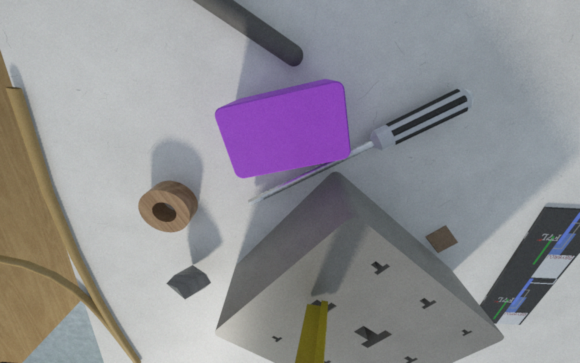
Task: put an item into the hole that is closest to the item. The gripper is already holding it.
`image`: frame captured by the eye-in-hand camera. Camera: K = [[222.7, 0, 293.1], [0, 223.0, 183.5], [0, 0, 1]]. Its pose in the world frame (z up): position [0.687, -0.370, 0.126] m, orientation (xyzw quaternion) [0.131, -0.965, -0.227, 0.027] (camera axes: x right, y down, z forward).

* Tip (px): [317, 308]
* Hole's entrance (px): [321, 306]
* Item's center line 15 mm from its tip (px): [313, 332]
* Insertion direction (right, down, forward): [0.01, -0.45, 0.90]
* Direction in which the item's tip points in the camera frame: [0.20, -0.17, 0.96]
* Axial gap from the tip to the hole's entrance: 3.5 mm
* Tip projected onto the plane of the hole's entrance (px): [316, 302]
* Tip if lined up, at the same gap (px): [322, 312]
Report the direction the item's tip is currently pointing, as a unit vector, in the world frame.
[-0.26, 0.21, -0.94]
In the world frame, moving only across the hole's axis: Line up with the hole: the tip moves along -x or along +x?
-x
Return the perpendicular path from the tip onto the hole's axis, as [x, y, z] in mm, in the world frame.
[-3.6, 2.6, 0.0]
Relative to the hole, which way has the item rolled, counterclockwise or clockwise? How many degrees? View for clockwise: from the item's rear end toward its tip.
42 degrees counterclockwise
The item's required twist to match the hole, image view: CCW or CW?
CW
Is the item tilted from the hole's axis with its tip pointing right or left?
Right
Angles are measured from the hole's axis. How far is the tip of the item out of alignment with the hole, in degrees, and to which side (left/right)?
9 degrees, right
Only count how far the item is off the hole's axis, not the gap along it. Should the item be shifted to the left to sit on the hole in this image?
No
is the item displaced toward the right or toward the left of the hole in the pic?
toward the left
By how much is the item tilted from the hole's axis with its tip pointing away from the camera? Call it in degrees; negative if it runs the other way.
17
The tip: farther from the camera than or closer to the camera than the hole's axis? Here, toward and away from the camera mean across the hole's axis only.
Closer
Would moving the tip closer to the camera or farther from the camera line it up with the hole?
Farther
